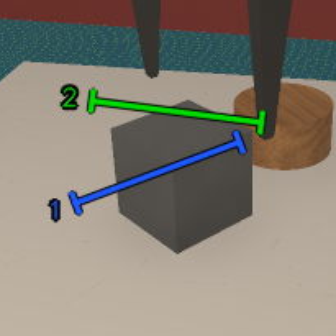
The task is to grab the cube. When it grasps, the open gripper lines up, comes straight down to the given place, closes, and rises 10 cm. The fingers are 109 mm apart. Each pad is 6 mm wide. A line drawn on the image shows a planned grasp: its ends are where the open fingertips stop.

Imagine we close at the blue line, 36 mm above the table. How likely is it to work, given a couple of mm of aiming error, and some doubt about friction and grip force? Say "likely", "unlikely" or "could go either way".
likely
